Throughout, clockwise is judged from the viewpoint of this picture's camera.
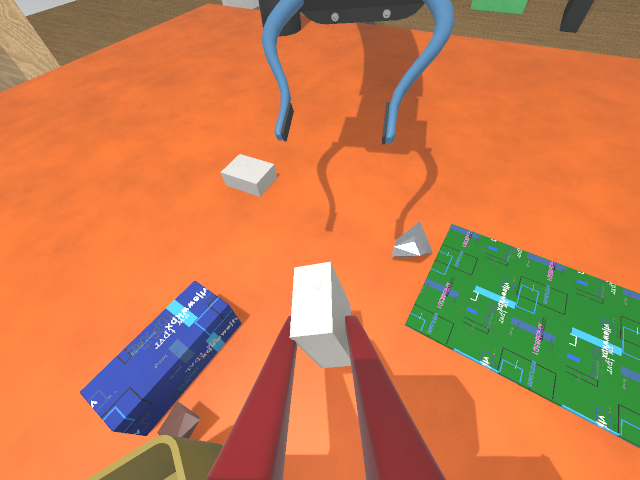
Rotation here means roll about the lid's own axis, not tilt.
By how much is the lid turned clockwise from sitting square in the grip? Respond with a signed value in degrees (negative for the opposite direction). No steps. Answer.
-16
